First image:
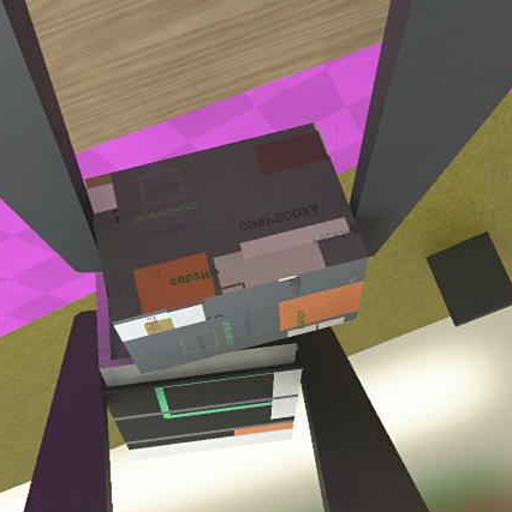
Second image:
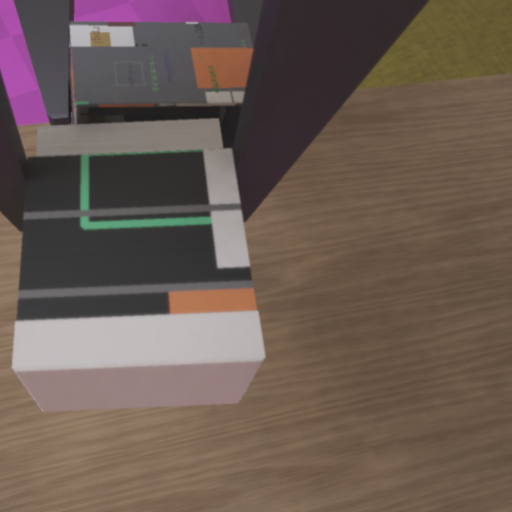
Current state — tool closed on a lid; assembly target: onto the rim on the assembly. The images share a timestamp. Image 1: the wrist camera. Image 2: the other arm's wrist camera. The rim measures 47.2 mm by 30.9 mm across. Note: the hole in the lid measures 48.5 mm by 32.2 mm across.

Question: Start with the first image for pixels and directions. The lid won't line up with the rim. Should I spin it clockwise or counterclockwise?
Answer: Spin it 6° clockwise.

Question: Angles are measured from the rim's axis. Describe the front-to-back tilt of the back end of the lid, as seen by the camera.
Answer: Leaning toward the camera

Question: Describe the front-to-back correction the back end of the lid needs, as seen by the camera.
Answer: Leaning away from the camera

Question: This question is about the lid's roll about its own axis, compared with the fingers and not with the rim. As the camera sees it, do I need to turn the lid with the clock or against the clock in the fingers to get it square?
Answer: with

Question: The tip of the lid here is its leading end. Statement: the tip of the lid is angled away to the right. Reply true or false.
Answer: true

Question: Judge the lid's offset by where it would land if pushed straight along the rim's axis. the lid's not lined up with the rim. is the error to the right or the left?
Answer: to the right
